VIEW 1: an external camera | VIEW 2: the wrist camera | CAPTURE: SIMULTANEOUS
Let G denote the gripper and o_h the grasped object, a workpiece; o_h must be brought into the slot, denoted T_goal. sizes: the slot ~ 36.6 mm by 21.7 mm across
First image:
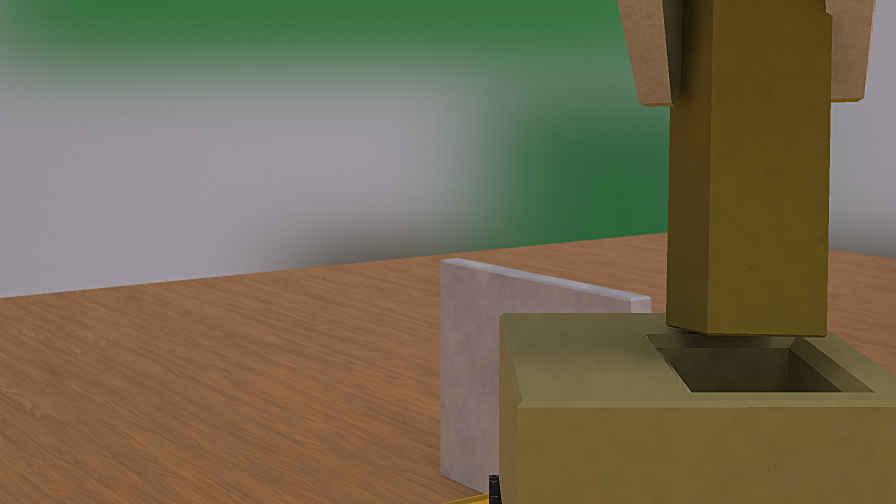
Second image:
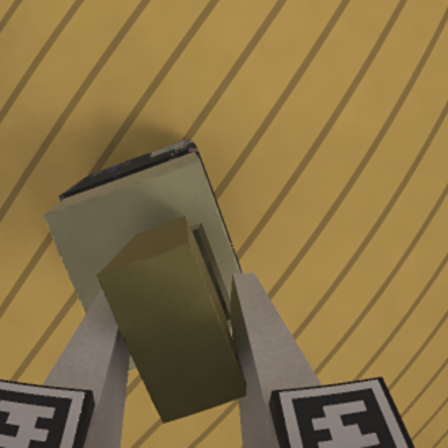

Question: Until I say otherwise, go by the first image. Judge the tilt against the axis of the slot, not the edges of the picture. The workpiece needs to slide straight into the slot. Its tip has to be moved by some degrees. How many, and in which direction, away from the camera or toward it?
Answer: 9 degrees, away from the camera.
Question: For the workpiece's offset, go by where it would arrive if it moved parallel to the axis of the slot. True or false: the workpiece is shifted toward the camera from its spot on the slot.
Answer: False
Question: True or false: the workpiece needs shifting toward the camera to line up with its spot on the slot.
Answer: True
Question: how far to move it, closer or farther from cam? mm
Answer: closer, 8 mm
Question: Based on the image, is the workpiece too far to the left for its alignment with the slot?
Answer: Yes
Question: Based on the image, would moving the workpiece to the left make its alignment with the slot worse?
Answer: Yes
